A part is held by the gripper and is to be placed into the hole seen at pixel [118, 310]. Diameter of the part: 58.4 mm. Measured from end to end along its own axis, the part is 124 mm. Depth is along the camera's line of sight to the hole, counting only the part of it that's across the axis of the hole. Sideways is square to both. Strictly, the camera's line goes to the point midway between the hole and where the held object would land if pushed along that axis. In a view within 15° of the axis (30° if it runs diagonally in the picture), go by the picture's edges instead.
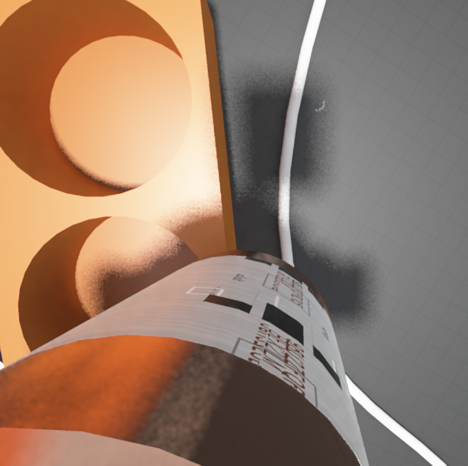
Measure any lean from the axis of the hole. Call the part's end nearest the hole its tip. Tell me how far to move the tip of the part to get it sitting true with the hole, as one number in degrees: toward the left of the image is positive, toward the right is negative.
6°
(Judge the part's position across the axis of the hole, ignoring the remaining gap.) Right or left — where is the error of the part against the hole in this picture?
Right
